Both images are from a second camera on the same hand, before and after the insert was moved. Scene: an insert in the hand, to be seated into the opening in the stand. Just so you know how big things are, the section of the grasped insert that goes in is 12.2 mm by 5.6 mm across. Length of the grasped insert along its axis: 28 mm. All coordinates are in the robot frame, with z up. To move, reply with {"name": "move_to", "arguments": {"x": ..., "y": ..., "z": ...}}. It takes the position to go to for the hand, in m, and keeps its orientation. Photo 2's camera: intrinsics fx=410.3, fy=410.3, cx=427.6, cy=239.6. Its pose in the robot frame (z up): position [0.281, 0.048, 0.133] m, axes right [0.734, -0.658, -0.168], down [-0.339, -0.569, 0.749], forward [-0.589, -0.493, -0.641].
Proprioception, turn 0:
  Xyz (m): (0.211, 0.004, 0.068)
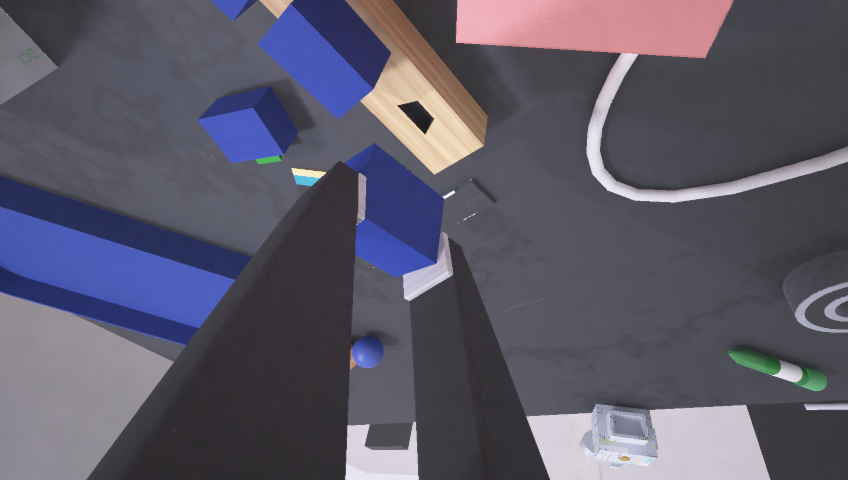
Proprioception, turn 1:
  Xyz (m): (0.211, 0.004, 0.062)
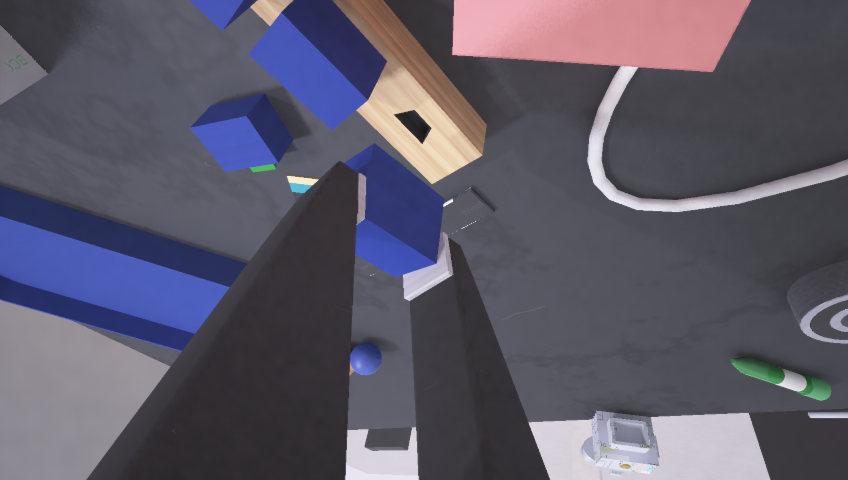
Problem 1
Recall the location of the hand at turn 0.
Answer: (0.211, 0.004, 0.068)

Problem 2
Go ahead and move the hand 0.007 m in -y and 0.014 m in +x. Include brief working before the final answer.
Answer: Now at (0.211, 0.004, 0.062)
Move by (0.014, -0.007, 0.000)
x: 0.211 + 0.014 = 0.225
y: 0.004 - 0.007 = -0.003
z: 0.062 + 0.000 = 0.062
Answer: {"name": "move_to", "arguments": {"x": 0.225, "y": -0.003, "z": 0.062}}
